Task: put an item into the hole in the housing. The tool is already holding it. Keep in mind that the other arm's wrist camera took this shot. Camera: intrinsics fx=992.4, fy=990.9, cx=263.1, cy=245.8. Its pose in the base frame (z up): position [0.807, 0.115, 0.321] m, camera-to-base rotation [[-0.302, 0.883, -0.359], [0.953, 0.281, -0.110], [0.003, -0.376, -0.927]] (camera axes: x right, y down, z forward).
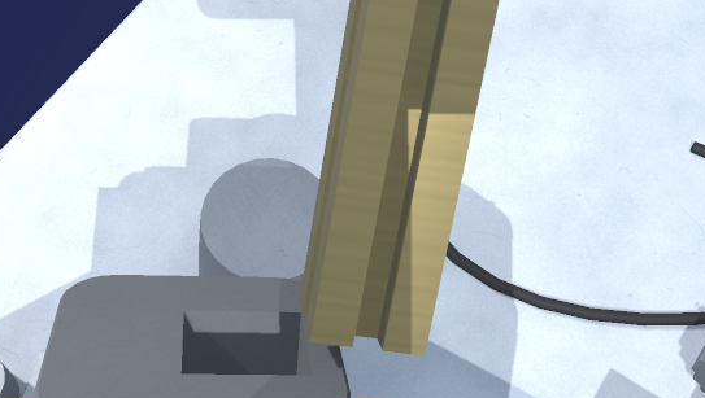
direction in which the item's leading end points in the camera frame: [-0.15, 0.95, 0.27]
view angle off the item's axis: 70.5°
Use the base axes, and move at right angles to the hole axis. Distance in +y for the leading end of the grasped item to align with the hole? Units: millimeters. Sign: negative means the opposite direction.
-14
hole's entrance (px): [244, 341]
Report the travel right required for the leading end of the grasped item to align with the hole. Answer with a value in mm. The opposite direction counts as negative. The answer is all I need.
-15
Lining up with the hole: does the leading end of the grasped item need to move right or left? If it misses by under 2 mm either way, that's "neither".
left
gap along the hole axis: 2 mm
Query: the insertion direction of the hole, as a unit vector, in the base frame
[0.66, 0.16, -0.73]
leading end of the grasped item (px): [358, 327]
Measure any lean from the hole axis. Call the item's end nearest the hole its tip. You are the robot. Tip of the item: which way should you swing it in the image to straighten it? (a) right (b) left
a
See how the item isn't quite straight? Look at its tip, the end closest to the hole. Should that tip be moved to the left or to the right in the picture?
Right
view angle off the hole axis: 59.6°
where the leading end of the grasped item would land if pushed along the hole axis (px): [357, 340]
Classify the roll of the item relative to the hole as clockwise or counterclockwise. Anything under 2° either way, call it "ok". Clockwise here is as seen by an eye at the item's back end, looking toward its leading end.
ok
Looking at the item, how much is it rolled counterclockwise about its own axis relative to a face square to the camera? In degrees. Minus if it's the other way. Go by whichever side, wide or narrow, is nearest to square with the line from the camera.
12.4
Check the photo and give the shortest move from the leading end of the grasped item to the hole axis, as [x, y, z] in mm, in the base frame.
[5.0, -14.4, 1.3]
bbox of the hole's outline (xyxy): [181, 310, 312, 375]
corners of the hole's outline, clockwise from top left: [183, 310], [300, 312], [312, 375], [181, 373]
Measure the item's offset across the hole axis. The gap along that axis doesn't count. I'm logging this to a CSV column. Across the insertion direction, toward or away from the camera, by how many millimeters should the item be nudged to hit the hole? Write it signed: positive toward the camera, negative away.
2
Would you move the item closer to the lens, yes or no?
Yes
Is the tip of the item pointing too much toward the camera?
Yes
